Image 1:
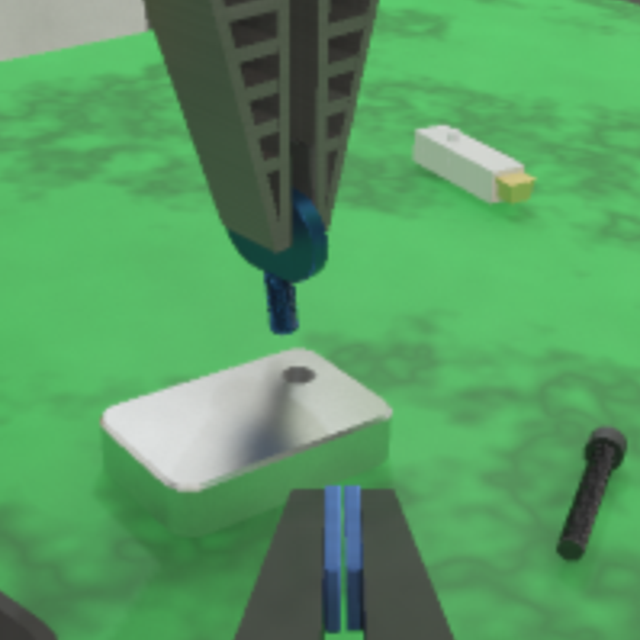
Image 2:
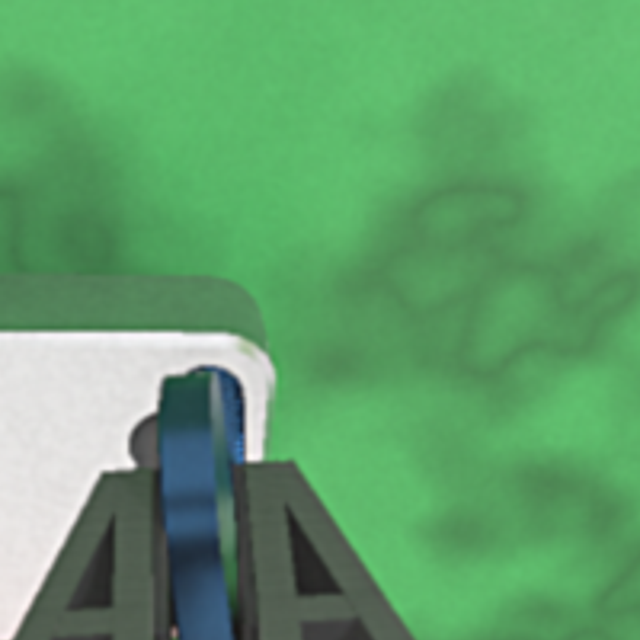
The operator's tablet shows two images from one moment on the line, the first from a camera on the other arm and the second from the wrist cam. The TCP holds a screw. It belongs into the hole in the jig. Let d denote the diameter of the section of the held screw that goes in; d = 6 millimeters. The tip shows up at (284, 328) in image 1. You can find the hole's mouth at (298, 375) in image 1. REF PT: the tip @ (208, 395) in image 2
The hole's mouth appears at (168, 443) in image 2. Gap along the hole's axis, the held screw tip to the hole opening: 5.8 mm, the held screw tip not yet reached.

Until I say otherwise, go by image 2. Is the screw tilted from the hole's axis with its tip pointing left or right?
right
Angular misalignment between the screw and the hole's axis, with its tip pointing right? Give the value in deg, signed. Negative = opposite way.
5
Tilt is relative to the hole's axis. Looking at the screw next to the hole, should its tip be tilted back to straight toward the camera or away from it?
Its tip should be tilted back toward the camera.
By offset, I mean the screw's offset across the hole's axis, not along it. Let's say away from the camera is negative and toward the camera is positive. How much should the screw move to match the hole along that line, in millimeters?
-8.0 mm
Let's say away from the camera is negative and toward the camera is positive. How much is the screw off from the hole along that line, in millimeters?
+8.0 mm
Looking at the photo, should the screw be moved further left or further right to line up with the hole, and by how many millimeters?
Further left, 3.7 mm
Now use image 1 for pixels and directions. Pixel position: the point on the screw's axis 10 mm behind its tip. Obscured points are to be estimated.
(279, 283)
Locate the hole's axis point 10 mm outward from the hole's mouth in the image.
(299, 329)
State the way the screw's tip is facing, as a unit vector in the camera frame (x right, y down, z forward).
[0.05, 0.79, 0.60]
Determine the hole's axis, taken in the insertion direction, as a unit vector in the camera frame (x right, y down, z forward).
[-0.05, 0.81, 0.58]
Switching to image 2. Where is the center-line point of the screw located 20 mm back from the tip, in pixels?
(204, 539)
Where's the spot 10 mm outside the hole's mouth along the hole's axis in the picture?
(177, 514)
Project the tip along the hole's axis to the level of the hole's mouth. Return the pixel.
(202, 357)
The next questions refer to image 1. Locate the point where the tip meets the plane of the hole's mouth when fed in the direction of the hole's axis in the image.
(284, 354)
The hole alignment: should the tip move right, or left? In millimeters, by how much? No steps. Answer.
3.0 mm right
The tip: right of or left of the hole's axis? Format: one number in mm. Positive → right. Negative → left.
-3.0
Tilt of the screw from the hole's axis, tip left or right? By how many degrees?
6 degrees right
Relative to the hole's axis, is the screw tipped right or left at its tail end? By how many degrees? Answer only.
6 degrees left
